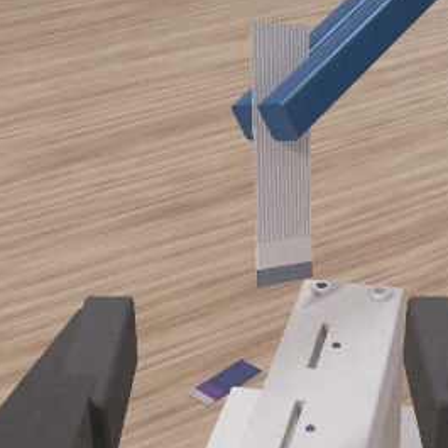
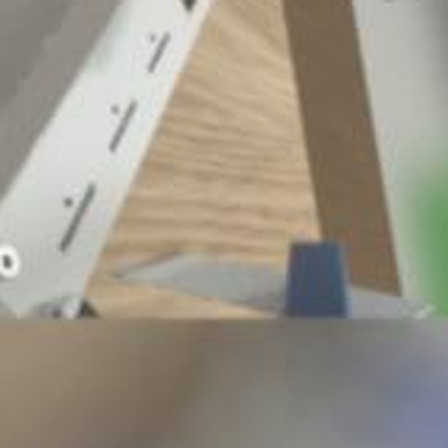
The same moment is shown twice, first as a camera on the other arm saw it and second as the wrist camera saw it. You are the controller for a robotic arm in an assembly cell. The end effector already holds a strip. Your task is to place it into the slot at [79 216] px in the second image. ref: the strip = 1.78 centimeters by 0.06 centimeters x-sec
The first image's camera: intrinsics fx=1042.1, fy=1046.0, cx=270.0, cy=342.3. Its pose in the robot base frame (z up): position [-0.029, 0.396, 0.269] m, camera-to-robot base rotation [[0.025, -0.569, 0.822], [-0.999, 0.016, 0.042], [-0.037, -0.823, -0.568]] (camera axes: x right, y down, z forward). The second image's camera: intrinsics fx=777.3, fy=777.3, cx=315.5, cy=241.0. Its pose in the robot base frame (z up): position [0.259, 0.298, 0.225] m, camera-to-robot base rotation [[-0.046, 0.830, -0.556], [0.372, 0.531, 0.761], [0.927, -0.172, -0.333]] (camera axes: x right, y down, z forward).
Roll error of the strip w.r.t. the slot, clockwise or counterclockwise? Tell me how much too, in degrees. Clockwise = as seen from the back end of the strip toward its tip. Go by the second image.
32 degrees clockwise

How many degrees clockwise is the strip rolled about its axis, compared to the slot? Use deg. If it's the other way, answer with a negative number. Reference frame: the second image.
32

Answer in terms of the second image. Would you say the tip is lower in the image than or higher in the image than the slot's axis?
lower

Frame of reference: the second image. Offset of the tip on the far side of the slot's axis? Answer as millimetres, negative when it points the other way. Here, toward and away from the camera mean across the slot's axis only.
0.6

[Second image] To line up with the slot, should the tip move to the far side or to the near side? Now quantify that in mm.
0.6 mm to the near side

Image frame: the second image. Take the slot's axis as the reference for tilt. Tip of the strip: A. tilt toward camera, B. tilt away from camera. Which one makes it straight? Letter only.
A

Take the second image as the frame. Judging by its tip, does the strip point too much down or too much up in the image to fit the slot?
up

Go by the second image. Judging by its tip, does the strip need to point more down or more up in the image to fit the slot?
down
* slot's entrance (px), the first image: (319, 344)
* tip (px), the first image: (285, 282)
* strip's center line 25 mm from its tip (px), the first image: (283, 173)
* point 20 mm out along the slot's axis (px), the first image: (318, 269)
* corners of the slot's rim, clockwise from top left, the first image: (322, 321), (330, 322), (315, 368), (307, 367)
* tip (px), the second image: (143, 261)
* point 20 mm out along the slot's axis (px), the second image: (165, 197)
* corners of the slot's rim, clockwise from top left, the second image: (91, 182), (96, 188), (65, 254), (59, 247)
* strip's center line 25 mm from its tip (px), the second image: (245, 284)
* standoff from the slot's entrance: 11.9 mm
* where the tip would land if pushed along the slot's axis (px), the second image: (93, 271)
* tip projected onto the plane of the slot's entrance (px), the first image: (286, 324)

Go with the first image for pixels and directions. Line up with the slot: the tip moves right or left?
right

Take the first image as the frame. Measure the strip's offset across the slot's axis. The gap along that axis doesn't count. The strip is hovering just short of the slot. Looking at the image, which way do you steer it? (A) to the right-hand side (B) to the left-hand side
A
